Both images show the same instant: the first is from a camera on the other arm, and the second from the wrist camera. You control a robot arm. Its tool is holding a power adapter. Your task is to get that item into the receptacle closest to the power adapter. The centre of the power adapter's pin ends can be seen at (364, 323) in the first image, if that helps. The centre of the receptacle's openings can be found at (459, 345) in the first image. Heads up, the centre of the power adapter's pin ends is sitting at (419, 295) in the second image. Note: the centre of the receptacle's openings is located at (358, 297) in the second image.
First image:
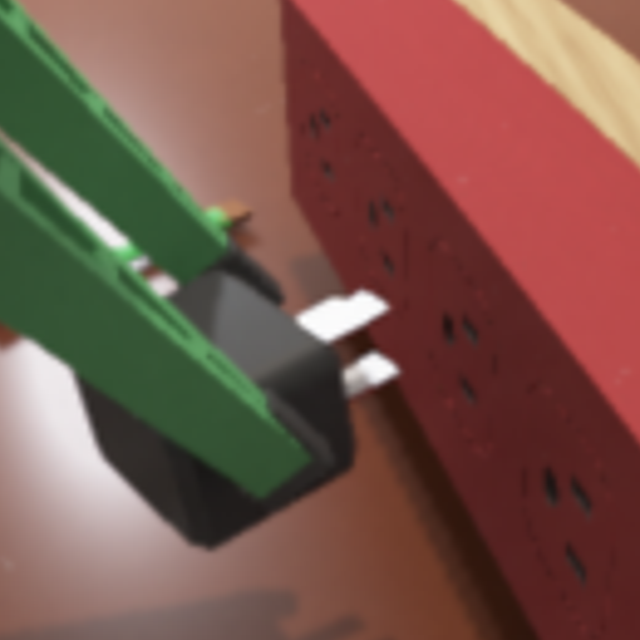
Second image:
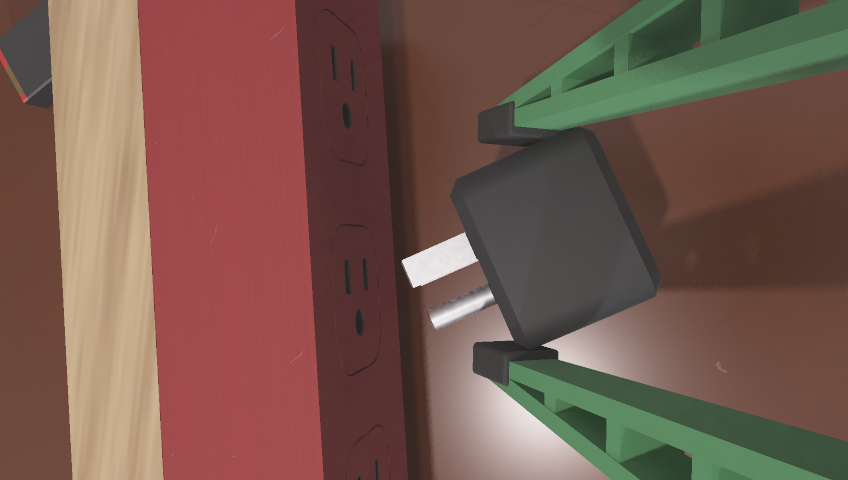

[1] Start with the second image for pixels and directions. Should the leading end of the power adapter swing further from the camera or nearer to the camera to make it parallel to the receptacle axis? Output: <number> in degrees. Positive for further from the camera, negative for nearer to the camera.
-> 6
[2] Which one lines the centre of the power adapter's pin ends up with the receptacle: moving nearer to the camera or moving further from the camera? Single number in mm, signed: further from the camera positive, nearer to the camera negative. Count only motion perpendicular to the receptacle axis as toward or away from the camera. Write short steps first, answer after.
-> The second image: leading end at (419, 295), receptacle at (358, 297)
The first image: leading end at (364, 323), receptacle at (459, 345)
Let g be the gap along the axis, d the offset away from the second image's camera, and s the offset downward in the second image
s ≈ 0.4 mm
In the second image it looks 13.4 mm out along the axis: 0.94 g + 0.33 d = 13.4
In the first image it looks -6.5 mm across the axis (down is positive): 0.8 d - 0.6 s = -6.5
Solving: g = 17.0 mm, d = -7.8 mm
Answer: 7.8
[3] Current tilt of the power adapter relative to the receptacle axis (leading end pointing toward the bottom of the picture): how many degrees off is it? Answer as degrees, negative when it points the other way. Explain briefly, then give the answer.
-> Leading end at (419, 295)
30 mm back along its center line: (546, 240)
If it were straight, that would be at (558, 288)
The difference has a component of 49.6 px toward the top of the picture
At about 4.72 px/mm, that's 49.6 / 4.72 = 10.5 mm
Its back end leans asin(10.5 / 30) = 20° that way, so its leading end points toward the bottom of the picture
Answer: 20
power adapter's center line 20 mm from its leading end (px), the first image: (267, 375)
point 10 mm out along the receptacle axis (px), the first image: (404, 355)
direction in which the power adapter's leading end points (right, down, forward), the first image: [0.80, -0.47, 0.37]
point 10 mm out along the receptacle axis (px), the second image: (399, 295)
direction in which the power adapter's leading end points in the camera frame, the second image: [-0.91, 0.41, 0.09]
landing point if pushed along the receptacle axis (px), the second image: (346, 299)
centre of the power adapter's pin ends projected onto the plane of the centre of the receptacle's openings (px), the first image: (459, 307)
